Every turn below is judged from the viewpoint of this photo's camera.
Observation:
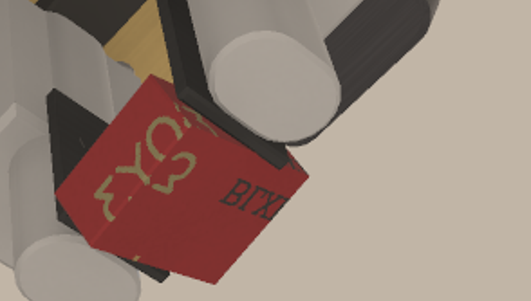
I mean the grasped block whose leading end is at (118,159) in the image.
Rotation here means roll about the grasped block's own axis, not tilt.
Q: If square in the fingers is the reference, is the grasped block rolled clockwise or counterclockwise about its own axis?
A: counterclockwise

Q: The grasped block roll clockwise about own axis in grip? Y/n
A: no
